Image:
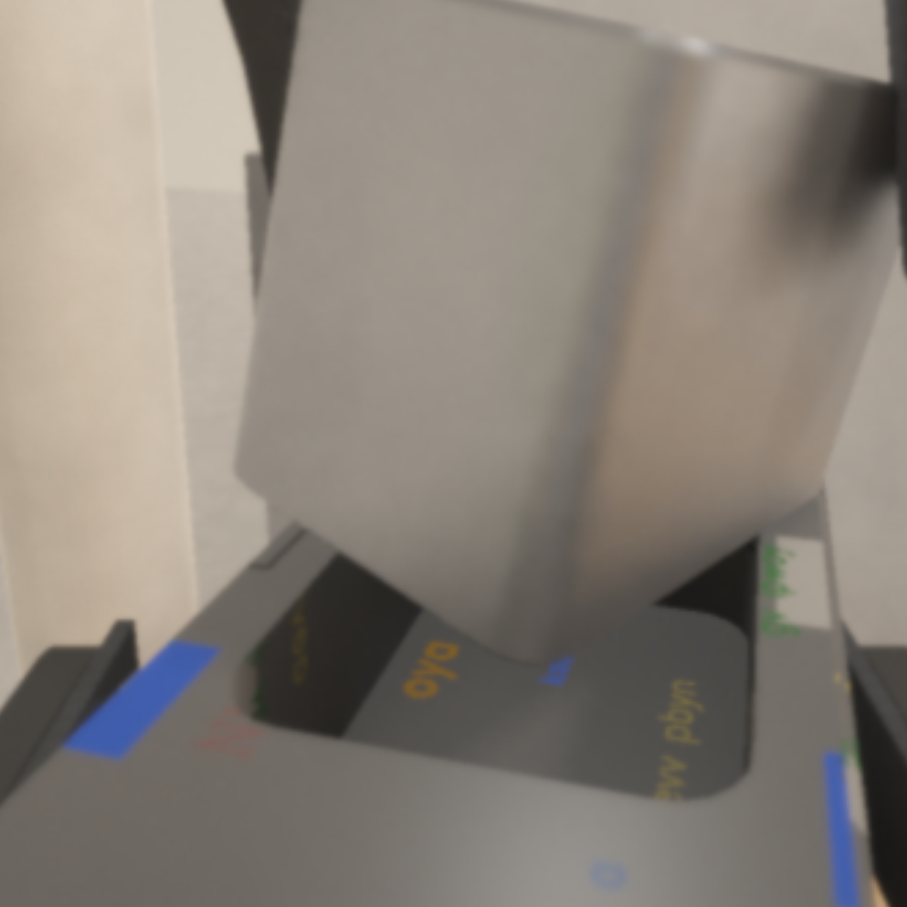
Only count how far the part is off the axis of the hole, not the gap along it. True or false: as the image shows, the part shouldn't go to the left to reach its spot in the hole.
False

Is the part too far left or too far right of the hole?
right

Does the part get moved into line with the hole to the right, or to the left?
left

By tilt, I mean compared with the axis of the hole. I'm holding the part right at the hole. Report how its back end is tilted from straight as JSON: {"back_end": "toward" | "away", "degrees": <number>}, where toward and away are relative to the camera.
{"back_end": "toward", "degrees": 2}

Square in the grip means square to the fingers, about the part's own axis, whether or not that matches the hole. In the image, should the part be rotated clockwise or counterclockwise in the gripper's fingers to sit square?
counterclockwise

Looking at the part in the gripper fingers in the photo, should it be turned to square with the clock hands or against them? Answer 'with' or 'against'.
against

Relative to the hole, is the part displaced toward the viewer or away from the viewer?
Away from the viewer

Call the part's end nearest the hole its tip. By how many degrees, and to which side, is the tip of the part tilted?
12° to the left

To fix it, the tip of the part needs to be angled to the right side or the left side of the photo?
It needs to be angled to the right side.

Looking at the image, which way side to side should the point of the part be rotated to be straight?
Right

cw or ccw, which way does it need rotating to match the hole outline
ccw
